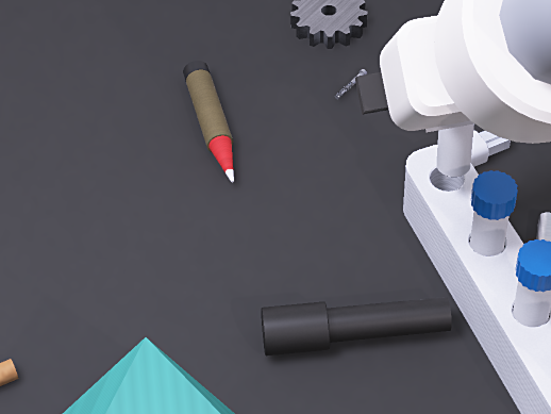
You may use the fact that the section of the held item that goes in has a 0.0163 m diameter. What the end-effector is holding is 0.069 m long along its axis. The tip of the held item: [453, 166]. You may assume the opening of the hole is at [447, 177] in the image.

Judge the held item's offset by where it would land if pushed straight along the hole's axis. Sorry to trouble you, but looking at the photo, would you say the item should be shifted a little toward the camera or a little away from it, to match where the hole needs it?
away

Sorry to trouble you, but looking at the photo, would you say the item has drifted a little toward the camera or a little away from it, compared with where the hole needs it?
toward

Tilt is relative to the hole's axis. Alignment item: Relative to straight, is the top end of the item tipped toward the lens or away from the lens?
The top end is tipped 4° away from the lens.

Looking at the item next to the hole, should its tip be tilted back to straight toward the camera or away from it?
Its tip should be tilted back away from the camera.
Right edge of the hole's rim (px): [464, 179]
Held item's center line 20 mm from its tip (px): [455, 135]
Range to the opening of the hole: 66.8 cm
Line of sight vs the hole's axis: 42°
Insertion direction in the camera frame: [-0.01, 0.69, 0.73]
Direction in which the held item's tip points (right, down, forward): [0.00, 0.73, 0.68]
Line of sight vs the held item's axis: 46°

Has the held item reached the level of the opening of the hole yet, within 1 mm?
No
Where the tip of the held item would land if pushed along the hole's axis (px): [450, 190]
